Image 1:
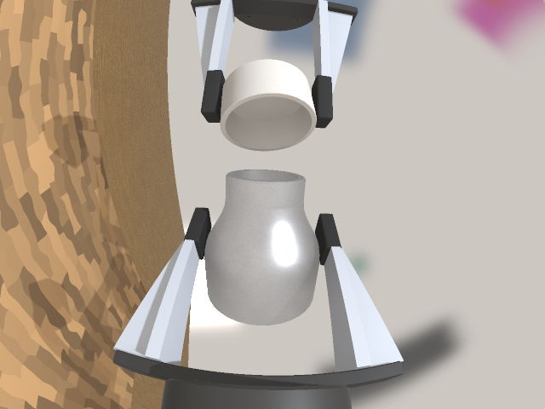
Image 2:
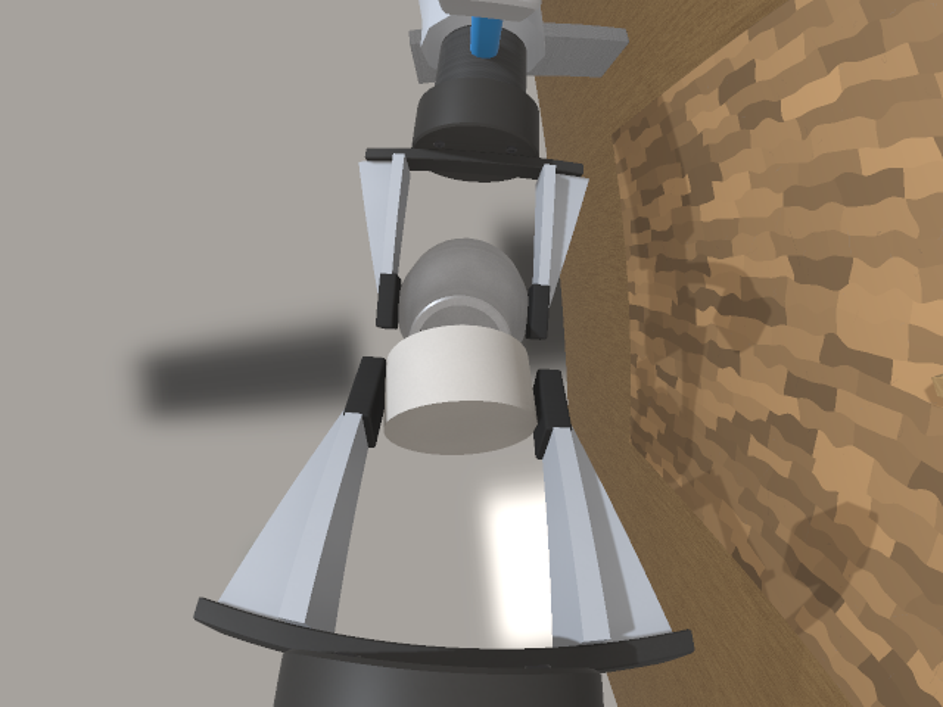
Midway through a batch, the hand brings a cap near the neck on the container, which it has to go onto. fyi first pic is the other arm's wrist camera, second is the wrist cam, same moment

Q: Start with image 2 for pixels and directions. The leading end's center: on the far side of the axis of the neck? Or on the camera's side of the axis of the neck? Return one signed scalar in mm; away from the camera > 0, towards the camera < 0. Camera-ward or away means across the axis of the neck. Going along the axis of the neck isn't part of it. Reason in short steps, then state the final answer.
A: Image 2: leading end at (457, 365), neck at (459, 346)
Image 1: leading end at (268, 126), neck at (265, 174)
Let g be the gap along the axis, d the offset away from image 2's camera, and s the offset to the right in image 2
s ≈ -0.2 mm
In image 2 it looks 6.5 mm out along the axis: 0.39 g + 0.92 d = 6.5
In image 1 it looks 23.6 mm out along the axis: 0.99 g + 0.15 d = 23.6
Solving: g = 24.3 mm, d = -3.2 mm
Final answer: -3.2

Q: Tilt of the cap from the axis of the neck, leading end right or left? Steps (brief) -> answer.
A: Leading end at (457, 365)
20 mm back along its center line: (460, 421)
If it were straight, that would be at (454, 395)
The difference has a component of 8.0 px right
At about 3.35 px/mm, that's 8.0 / 3.35 = 2.4 mm
Its tail end leans asin(2.4 / 20) = 7° that way, so its leading end points left
Final answer: Left

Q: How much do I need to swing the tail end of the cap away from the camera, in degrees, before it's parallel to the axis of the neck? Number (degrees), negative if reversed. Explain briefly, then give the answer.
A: If it were straight, the cap would be seen about 26° from end-on
It's seen about 60° from end-on
Its tail end leans 60 - 26 = 34° away from the camera, so its leading end points towards the camera
Final answer: -34

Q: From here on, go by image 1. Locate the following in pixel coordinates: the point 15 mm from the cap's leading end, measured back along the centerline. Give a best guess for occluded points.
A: (266, 104)

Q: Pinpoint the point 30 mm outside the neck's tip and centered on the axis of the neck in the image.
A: (269, 116)

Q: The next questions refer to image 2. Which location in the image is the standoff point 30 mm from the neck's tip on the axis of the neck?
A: (456, 382)

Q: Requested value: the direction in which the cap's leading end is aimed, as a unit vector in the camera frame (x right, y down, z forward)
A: [-0.06, -0.85, 0.52]

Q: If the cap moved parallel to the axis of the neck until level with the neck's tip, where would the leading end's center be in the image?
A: (460, 338)

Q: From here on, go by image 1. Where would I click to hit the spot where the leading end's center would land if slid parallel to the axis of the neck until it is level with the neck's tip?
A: (266, 175)
